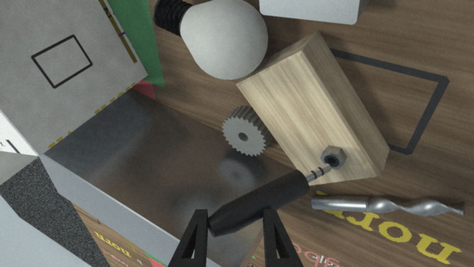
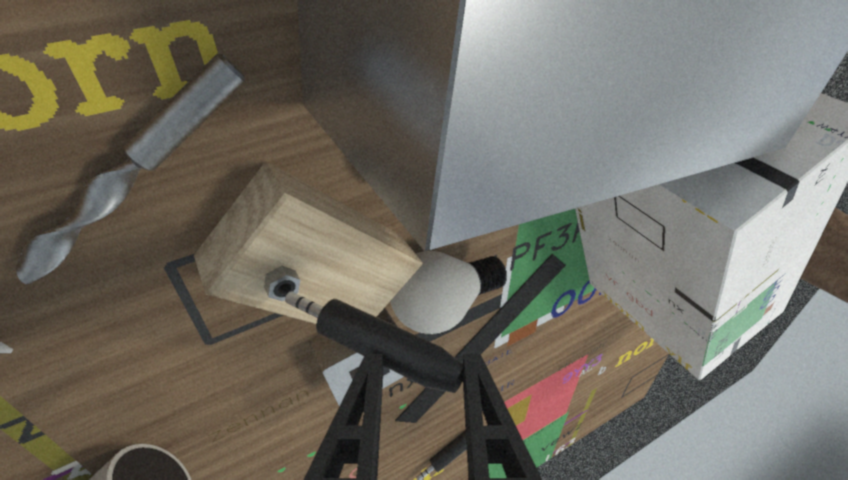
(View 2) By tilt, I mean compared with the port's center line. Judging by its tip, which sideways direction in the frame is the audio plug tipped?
Left
